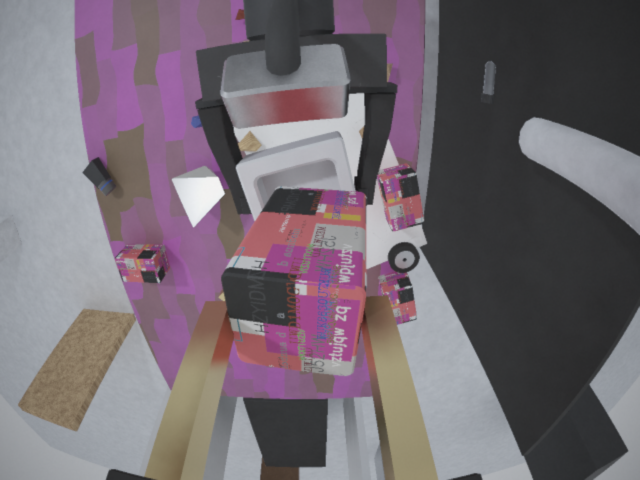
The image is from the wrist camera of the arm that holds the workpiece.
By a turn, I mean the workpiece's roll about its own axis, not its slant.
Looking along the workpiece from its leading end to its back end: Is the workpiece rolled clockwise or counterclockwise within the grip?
counterclockwise
